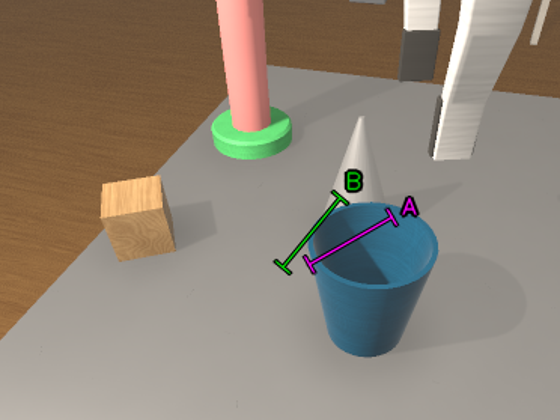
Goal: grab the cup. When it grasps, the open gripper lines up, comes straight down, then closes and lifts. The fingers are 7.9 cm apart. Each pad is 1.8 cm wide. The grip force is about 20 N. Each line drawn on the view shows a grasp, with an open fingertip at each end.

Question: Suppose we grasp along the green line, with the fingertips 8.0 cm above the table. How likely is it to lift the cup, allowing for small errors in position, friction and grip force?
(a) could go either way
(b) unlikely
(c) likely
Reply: b
